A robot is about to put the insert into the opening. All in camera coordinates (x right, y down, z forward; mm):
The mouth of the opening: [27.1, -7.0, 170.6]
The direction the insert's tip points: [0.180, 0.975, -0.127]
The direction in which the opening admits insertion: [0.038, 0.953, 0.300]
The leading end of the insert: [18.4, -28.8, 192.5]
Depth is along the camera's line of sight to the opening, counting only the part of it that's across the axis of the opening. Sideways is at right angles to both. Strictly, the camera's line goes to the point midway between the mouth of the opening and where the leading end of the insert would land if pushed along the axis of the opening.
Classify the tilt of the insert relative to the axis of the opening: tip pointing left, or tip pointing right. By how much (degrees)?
11.2° right
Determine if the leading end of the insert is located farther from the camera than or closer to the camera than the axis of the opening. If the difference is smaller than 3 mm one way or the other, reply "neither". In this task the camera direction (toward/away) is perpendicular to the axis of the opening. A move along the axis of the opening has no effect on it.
farther
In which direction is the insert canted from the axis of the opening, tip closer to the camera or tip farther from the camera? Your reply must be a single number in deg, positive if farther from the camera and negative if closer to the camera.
-23.6
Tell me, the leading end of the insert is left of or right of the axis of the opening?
left
